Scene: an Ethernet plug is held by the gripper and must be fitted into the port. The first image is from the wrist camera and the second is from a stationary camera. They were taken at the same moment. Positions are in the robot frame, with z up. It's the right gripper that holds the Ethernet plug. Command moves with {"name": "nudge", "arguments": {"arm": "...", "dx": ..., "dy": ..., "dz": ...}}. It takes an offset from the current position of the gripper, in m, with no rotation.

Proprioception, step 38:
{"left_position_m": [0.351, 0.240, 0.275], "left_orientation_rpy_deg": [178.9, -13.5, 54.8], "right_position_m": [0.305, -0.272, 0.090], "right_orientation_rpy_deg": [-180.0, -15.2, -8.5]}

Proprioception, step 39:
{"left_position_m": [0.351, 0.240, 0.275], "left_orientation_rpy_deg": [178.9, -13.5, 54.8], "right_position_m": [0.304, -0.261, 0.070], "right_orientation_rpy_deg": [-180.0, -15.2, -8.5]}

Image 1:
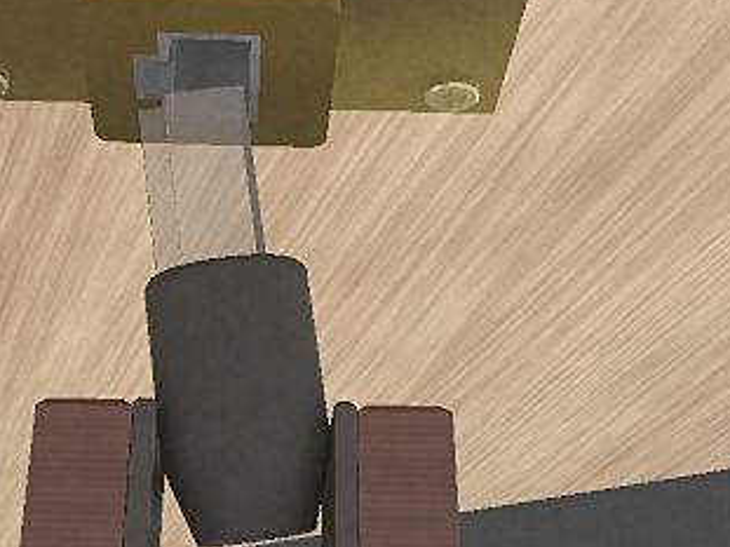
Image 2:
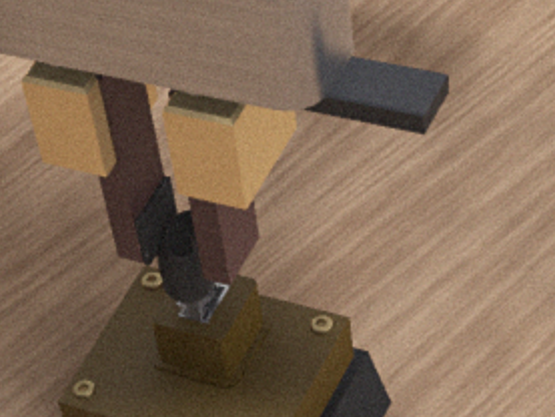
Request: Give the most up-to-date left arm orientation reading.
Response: [178.9, -13.5, 54.8]
